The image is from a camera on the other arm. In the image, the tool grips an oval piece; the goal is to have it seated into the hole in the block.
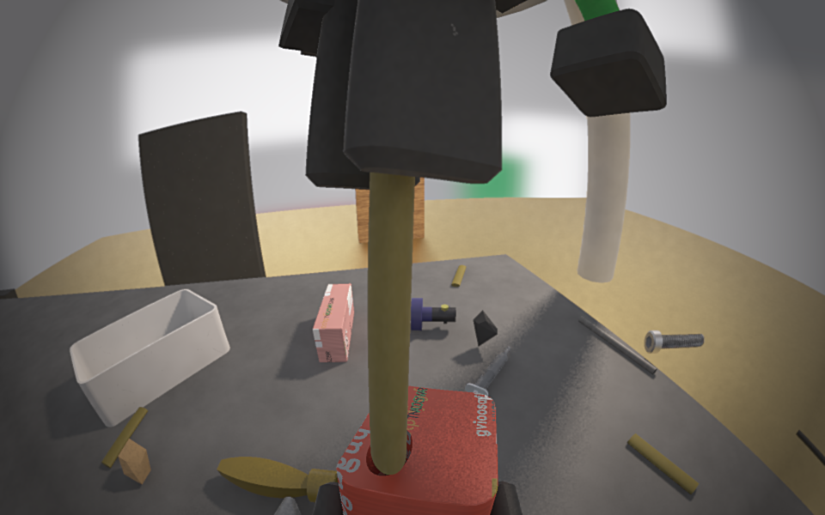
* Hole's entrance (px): (390, 449)
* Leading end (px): (388, 448)
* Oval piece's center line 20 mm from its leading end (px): (388, 341)
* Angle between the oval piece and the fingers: 0°
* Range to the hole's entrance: 5.9 cm
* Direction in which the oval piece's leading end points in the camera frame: [-0.03, 0.99, 0.12]
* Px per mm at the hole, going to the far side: 3.5

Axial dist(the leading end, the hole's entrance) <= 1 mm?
No
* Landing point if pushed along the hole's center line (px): (388, 460)

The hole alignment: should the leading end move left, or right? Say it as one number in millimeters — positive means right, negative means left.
0

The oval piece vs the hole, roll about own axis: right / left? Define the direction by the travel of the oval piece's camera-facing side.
Right

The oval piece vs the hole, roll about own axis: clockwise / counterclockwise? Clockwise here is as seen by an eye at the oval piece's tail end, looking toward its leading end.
Counterclockwise

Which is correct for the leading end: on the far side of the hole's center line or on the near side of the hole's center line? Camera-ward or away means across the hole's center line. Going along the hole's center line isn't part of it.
Near side

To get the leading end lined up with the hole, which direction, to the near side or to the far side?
Far side

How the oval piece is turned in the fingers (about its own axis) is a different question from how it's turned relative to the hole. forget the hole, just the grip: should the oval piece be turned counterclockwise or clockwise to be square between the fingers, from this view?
counterclockwise

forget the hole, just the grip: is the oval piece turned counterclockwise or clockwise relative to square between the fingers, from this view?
clockwise
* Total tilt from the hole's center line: 0°
